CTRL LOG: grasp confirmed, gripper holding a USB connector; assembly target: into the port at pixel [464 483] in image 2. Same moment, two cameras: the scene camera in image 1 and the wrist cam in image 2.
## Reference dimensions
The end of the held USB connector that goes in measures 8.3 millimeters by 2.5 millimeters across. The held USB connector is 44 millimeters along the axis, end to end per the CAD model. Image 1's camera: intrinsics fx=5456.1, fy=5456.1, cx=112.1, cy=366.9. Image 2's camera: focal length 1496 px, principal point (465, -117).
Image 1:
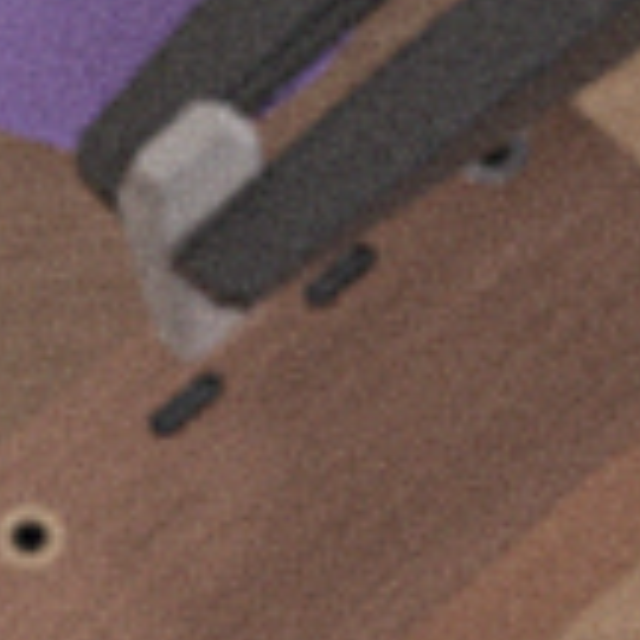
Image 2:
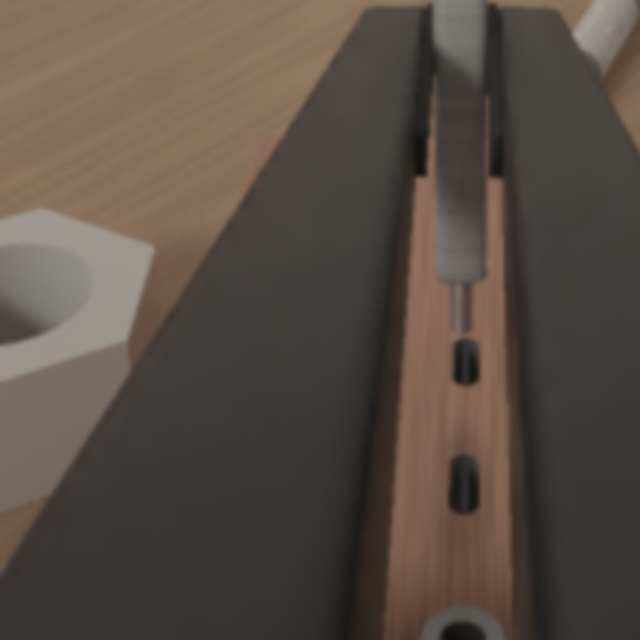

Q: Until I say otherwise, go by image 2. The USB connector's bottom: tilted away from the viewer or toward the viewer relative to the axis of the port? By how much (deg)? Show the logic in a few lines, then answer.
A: If it were straight, the USB connector would be seen about 55° from end-on
It's seen about 63° from end-on
Its rear end leans 63 - 55 = 8° away from the viewer, so its bottom points toward the viewer
So: Toward, 8°

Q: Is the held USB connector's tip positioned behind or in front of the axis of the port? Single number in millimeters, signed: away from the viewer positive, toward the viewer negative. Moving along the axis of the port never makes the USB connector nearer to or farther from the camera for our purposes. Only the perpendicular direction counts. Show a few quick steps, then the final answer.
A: Image 2: bottom at (461, 317), port at (464, 483)
Image 1: bottom at (228, 330), port at (340, 274)
Let g be the gap along the axis, d the offset away from image 2's camera, and s the offset to the right in image 2
s ≈ -0.4 mm
In image 2 it looks 17.2 mm out along the axis: 0.75 g + 0.66 d = 17.2
In image 1 it looks -5.8 mm out along the axis: 0.47 g - 0.65 d + 0.59 s = -5.8
Solving: g = 9.4 mm, d = 15.4 mm
So: 15.4

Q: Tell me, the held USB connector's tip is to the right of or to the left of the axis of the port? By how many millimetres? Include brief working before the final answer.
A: Bottom at (461, 317), port at (464, 483)
Gap along the axis ≈ 9.4 mm
Pushed straight in, it lands at (461, 387)
Its miss has a component of 3.5 px to the left
Scale that way ≈ 9.17 px/mm
Offset = 3.5 / 9.17 = 0.4 mm
So: Left, 0.4 mm
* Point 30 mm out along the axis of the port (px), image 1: (350, 118)
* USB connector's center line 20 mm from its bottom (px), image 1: (207, 249)
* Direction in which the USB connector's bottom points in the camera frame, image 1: [0.11, 0.36, 0.93]
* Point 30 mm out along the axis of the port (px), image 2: (465, 234)
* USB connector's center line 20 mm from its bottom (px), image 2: (461, 147)
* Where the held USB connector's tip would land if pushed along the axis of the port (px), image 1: (226, 376)

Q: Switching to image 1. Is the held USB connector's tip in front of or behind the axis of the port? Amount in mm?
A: In front, 11.4 mm
